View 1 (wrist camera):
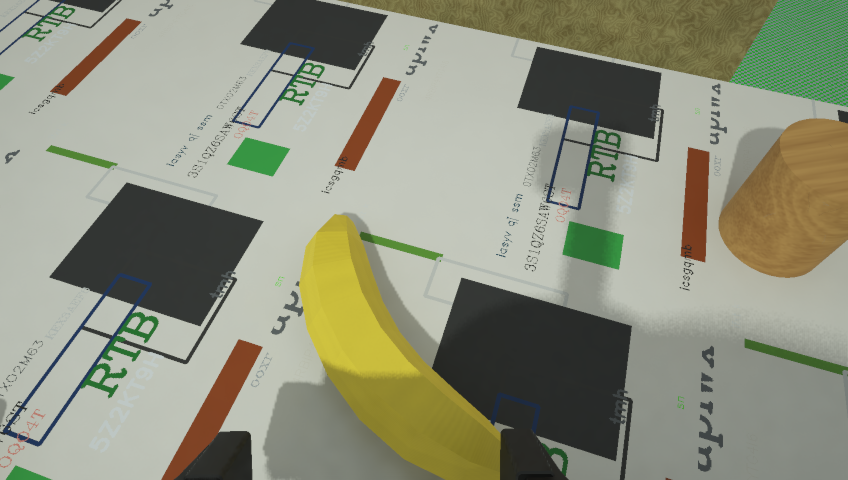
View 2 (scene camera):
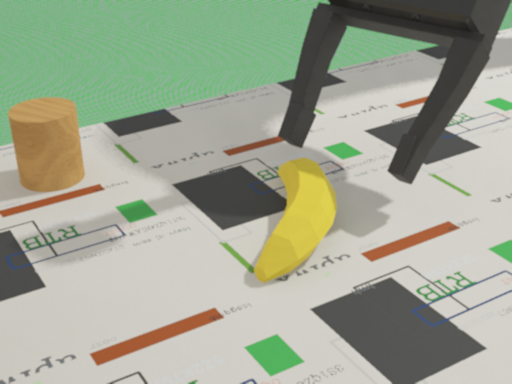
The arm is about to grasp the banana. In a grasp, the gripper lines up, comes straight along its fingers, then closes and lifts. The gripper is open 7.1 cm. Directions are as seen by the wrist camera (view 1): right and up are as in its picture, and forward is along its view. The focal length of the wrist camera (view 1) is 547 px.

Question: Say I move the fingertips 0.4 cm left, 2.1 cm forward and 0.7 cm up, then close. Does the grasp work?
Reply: No
